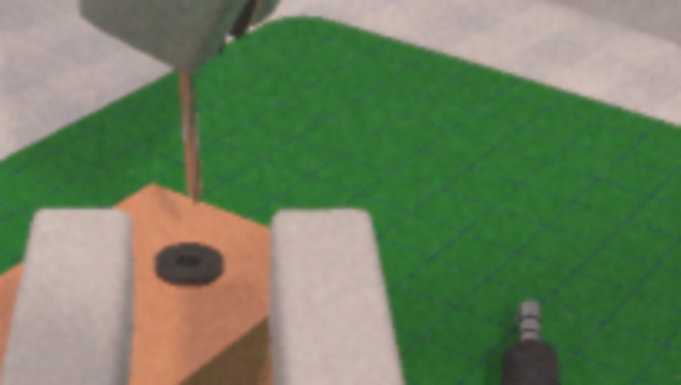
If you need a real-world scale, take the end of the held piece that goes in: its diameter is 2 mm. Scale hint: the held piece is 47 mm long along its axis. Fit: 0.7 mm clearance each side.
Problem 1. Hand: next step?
Swing the held piece's top 4 deg right and 6 deg away from the camera, pivoting on its leading end. Shift the held piece 0.9 mm left and 1.7 mm toward the camera. Then push it straight in.

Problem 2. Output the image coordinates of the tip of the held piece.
(196, 206)

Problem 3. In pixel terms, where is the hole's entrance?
(189, 260)

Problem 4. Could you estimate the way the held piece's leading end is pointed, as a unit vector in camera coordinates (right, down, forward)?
[0.07, 0.85, 0.52]

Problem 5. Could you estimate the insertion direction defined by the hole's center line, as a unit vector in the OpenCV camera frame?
[0.00, 0.90, 0.44]

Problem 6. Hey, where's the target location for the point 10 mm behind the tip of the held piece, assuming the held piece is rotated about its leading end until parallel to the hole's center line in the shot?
(196, 138)

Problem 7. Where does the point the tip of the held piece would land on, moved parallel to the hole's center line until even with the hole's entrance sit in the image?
(195, 253)
